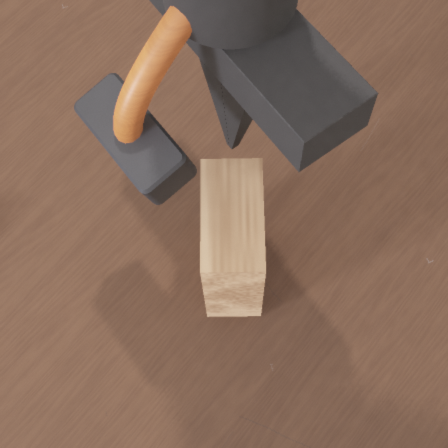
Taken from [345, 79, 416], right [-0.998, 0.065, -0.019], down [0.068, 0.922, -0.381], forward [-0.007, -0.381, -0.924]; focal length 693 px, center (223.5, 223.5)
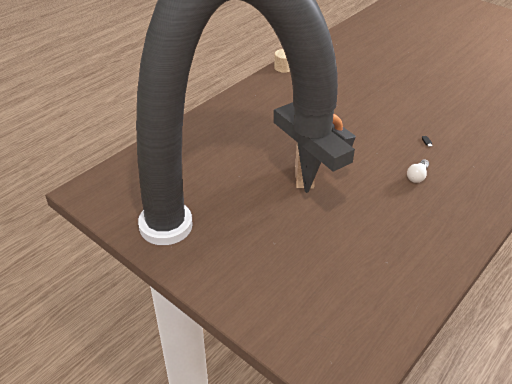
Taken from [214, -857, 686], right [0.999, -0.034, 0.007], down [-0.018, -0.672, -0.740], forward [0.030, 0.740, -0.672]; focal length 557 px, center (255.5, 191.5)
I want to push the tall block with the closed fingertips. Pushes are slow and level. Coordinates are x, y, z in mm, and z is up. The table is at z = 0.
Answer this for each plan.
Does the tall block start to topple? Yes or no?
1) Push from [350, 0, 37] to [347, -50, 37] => No
